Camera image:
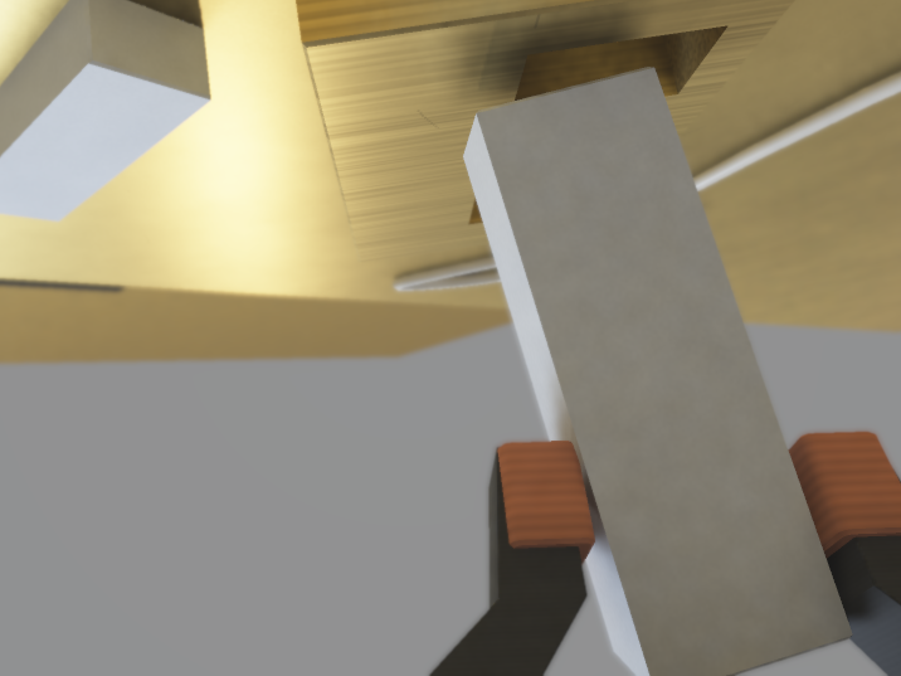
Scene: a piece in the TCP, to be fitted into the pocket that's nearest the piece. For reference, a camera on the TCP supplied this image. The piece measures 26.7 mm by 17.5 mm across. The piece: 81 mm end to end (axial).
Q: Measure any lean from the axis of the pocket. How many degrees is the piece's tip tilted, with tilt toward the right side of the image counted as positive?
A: -5°

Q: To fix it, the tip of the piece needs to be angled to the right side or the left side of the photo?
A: It needs to be angled to the right side.

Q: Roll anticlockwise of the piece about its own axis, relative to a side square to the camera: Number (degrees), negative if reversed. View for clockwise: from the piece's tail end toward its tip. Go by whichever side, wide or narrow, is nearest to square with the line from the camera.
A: -19

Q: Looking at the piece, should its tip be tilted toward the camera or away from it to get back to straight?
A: away

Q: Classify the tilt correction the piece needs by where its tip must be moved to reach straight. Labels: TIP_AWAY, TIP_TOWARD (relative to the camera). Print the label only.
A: TIP_AWAY

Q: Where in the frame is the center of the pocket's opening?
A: (609, 76)

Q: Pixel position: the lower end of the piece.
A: (550, 111)

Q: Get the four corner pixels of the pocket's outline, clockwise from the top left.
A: (527, 54), (728, 25), (677, 94), (509, 119)

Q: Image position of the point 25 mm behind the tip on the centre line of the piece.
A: (600, 265)

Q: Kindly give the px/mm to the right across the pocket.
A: 6.8

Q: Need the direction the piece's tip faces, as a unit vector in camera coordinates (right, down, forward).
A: [-0.27, -0.95, 0.14]

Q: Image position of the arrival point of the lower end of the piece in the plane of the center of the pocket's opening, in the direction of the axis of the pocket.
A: (545, 87)

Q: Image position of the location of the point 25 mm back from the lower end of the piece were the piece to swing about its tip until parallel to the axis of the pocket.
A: (584, 266)
